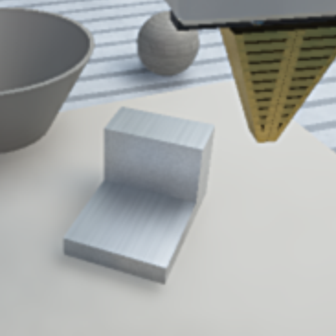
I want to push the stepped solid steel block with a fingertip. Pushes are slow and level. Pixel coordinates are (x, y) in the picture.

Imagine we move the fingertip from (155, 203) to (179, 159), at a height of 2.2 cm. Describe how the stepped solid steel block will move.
It slides, and turns counterclockwise by about 30° (seen from above).

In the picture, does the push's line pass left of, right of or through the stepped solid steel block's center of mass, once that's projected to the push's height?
Right of it

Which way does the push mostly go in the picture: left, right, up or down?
up
